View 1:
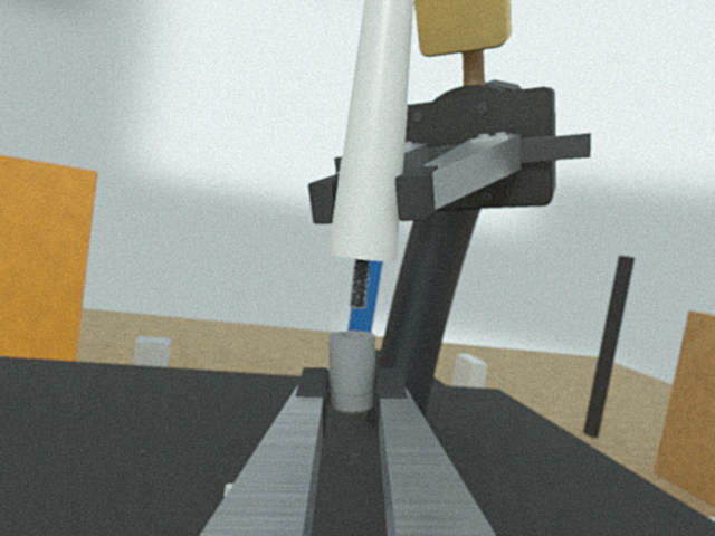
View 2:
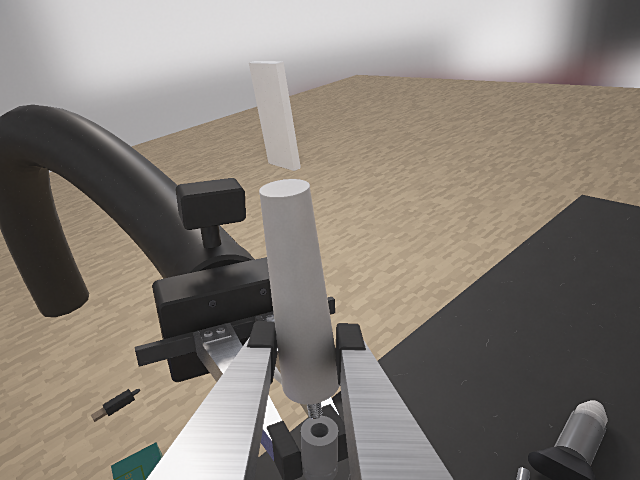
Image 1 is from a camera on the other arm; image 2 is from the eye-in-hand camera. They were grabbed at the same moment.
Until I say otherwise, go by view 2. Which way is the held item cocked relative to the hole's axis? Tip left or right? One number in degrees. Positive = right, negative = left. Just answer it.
5
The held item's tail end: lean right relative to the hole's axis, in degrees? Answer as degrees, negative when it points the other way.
-5
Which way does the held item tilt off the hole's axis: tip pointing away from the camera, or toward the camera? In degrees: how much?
Away, 1°
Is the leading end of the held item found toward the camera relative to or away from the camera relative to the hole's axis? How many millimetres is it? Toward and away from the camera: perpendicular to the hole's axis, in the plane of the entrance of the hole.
0 mm
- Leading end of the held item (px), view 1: (357, 307)
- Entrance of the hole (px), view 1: (352, 335)
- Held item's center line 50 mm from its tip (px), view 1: (373, 155)
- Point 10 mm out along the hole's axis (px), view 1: (352, 305)
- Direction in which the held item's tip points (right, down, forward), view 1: [-0.10, 0.99, 0.11]
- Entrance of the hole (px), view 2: (319, 430)
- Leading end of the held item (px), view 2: (315, 413)
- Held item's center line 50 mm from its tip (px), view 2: (301, 313)
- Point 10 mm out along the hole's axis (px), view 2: (319, 412)
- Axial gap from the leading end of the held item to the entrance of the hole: 10 mm
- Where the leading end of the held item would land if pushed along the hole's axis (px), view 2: (315, 430)
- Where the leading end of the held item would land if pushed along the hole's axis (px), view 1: (356, 335)
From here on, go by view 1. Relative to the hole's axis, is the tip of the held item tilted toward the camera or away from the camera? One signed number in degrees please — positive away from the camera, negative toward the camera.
1
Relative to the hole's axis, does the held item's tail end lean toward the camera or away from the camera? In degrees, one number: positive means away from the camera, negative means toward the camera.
-1
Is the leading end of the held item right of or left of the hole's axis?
Right
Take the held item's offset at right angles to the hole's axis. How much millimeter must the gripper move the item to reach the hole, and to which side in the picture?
2 mm to the left
